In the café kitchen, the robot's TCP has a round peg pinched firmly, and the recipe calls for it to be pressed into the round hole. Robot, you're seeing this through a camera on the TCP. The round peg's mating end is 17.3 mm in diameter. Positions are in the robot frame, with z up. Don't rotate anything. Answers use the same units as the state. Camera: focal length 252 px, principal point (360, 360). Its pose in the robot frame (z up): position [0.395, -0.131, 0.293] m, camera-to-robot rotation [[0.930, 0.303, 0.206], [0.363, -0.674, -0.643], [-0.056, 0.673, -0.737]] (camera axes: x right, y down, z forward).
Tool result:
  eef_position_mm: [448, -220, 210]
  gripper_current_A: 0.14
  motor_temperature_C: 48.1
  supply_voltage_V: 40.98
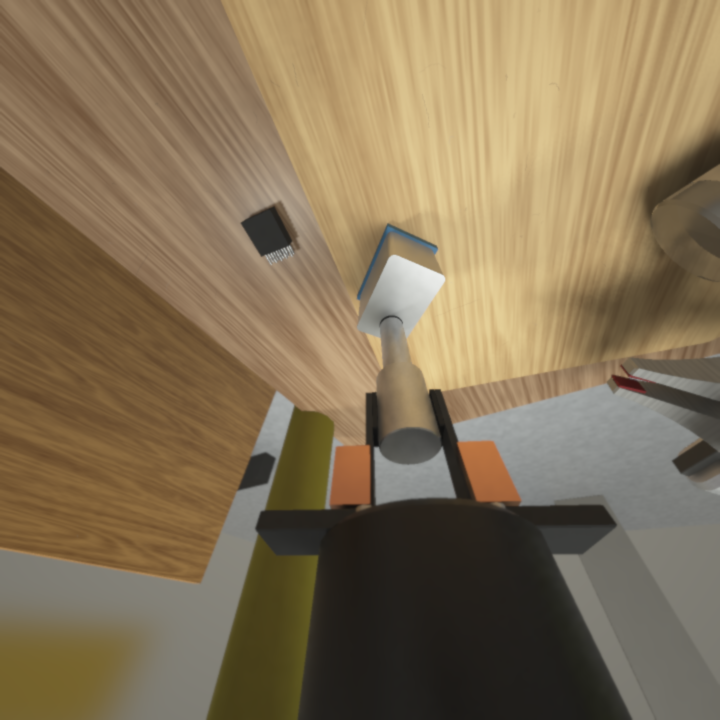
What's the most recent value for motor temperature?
48.1 C

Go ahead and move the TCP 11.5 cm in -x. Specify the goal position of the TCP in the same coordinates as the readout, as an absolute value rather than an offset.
[333, -220, 210]

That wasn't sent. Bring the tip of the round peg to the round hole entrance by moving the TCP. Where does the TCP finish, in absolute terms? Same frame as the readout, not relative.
[448, -220, 206]
